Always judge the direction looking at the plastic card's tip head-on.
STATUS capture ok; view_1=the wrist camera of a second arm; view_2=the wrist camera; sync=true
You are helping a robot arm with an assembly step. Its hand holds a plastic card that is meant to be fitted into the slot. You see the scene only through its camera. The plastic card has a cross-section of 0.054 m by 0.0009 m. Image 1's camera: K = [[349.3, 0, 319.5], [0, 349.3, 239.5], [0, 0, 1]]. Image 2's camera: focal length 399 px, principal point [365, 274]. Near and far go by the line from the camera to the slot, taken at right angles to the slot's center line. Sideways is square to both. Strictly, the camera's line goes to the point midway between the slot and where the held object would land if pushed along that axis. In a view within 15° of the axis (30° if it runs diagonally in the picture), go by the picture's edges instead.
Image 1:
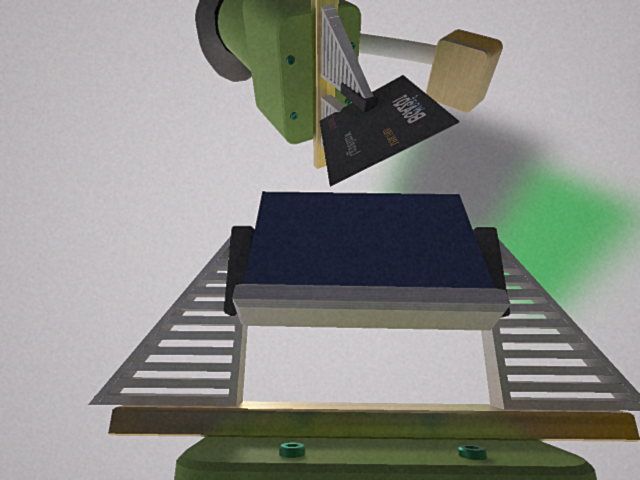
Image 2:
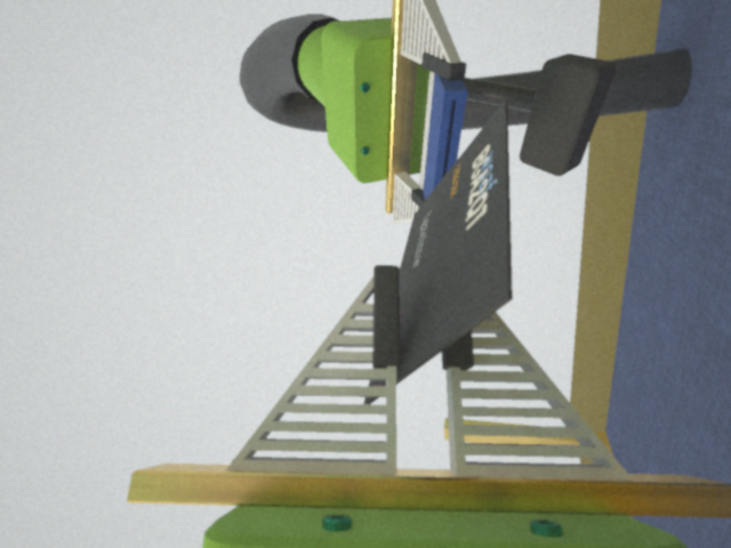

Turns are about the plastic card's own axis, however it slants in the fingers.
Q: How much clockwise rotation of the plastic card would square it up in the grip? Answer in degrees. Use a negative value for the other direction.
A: 27
